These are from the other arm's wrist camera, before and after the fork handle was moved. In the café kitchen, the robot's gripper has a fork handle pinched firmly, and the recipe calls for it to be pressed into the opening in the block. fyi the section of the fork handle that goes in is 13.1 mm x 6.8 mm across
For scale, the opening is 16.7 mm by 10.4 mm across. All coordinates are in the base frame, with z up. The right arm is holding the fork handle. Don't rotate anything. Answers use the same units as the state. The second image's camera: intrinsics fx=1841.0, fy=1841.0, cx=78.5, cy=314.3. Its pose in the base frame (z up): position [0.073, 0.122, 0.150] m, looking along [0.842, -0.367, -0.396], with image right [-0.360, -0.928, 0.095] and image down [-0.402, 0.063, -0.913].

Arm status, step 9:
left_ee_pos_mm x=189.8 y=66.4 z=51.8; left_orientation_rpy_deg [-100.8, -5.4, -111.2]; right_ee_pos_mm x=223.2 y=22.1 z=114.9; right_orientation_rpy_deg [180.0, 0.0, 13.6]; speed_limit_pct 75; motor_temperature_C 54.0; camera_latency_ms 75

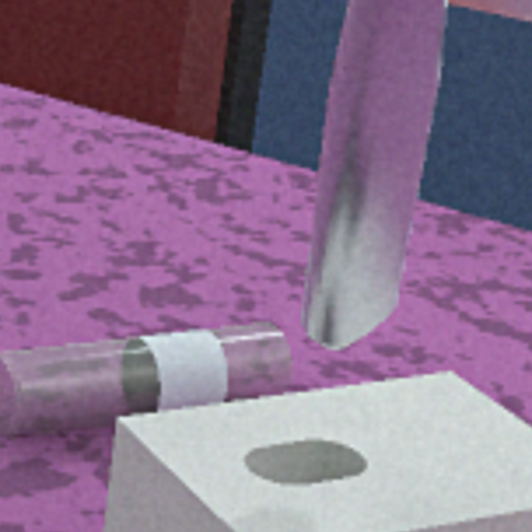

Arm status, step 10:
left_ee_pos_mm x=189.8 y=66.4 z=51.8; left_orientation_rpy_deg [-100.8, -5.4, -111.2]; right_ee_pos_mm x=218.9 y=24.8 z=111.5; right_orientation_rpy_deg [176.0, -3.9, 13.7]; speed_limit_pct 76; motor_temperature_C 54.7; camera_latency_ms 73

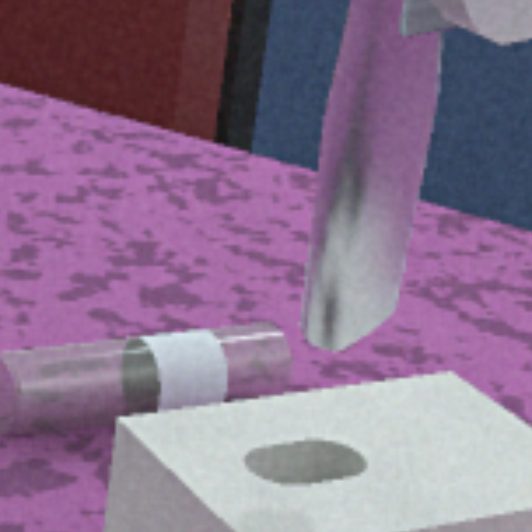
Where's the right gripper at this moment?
x=218.9 y=24.8 z=111.5
